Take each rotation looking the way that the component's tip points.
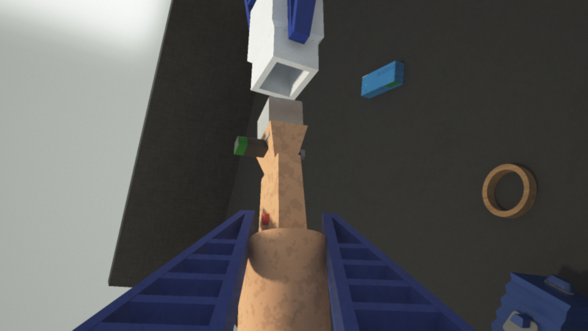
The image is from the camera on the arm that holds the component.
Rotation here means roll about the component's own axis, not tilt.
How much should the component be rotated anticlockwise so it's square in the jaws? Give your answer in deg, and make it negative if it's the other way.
17
